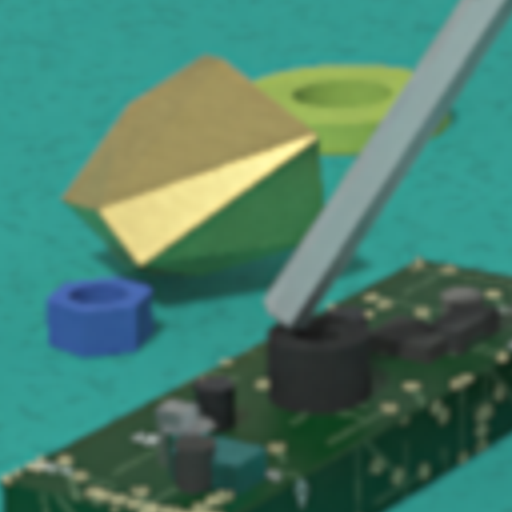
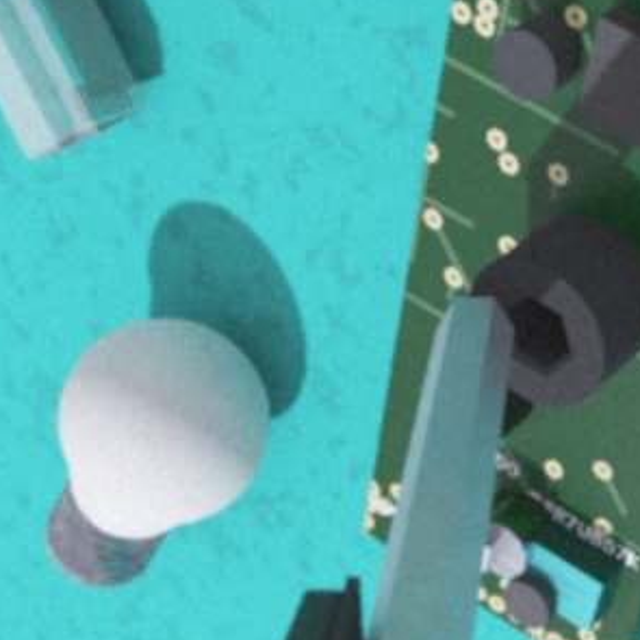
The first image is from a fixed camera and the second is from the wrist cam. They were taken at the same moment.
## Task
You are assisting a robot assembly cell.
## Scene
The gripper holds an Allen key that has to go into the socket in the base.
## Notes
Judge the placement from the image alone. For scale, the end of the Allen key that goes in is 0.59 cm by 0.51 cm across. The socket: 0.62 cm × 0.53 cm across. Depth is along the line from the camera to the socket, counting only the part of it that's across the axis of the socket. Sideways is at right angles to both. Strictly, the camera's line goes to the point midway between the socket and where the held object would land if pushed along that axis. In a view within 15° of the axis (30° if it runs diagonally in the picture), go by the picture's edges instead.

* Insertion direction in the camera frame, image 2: [0.53, -0.52, 0.67]
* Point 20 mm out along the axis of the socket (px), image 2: (373, 464)
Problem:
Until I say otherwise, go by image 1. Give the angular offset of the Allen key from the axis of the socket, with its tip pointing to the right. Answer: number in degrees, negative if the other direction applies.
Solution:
-34
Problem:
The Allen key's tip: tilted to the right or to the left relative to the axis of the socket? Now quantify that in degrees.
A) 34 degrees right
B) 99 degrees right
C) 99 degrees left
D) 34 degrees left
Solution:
D
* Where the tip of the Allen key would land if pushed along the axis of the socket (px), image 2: (487, 318)
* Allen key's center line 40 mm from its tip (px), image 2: (432, 569)
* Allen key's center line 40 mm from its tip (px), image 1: (461, 45)
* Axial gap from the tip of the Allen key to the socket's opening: 1.5 mm
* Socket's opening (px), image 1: (317, 332)
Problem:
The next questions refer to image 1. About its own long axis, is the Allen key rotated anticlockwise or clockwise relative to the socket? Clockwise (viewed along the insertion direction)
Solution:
Anticlockwise
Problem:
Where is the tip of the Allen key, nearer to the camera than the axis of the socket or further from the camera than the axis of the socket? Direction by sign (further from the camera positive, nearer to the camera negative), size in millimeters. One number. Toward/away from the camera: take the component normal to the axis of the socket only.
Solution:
1.5
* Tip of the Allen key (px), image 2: (476, 327)
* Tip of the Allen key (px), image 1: (282, 317)
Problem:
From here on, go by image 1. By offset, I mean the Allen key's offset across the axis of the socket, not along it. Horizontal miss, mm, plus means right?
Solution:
-4.1 mm
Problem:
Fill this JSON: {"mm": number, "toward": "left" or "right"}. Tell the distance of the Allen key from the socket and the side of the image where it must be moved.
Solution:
{"mm": 4.1, "toward": "right"}
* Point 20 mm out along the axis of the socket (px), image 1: (312, 173)
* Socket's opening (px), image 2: (534, 334)
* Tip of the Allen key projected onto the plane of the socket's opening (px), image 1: (283, 328)
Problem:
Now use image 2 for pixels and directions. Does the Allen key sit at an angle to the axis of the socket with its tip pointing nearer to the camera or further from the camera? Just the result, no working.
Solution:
Further
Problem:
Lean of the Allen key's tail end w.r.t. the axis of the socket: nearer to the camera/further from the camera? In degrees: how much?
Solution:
Nearer, 31 degrees
